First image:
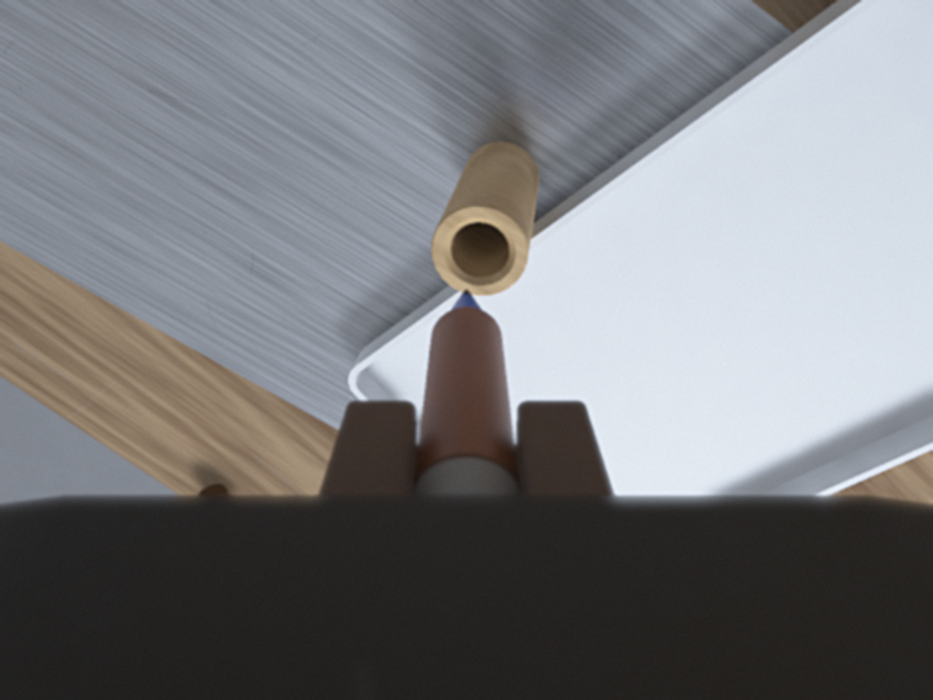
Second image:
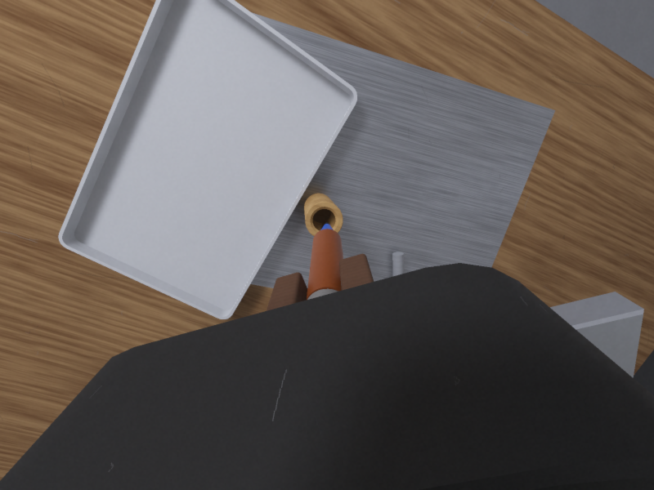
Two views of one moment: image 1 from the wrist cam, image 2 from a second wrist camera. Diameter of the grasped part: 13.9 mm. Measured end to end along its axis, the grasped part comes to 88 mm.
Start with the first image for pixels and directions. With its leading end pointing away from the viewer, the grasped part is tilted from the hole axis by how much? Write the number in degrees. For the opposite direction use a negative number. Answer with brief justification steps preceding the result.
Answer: If it were straight, the grasped part would be seen about 27° from end-on
It's seen about 19° from end-on
Its rear end leans 27 - 19 = 8° toward the viewer, so its leading end points away from the viewer
Final answer: 8

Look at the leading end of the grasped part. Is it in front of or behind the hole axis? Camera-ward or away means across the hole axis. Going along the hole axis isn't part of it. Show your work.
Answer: Leading end at (466,292), hole at (479,252)
Gap along the axis ≈ 18.6 mm
Pushed straight in, it lands at (476,259)
Its miss has a component of 7.9 px away from the viewer
Scale that way ≈ 3.7 px/mm
Offset = 7.9 / 3.7 = 2.1 mm
Final answer: Behind

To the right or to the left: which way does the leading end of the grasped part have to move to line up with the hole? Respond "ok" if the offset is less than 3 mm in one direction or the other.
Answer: ok

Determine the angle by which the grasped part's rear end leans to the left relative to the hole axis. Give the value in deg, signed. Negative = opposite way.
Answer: -6
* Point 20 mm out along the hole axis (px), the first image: (469,287)
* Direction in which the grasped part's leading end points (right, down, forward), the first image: [0.00, -0.41, 0.91]
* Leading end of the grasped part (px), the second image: (327,223)
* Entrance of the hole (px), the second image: (324,220)
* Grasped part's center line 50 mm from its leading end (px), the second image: (327,263)
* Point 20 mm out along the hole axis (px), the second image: (327,227)
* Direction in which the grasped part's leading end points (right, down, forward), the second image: [0.00, -0.41, 0.91]
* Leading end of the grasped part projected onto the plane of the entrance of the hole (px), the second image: (324,217)
